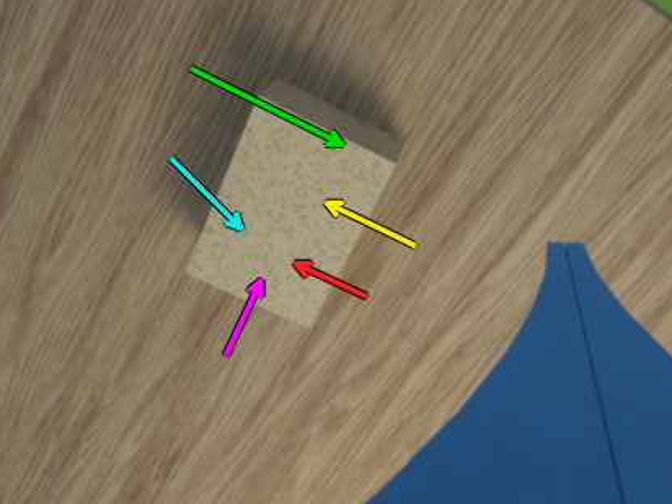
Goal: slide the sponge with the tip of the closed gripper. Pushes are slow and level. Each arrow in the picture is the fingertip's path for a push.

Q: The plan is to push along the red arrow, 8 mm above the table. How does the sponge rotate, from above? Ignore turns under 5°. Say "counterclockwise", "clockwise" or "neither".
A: clockwise
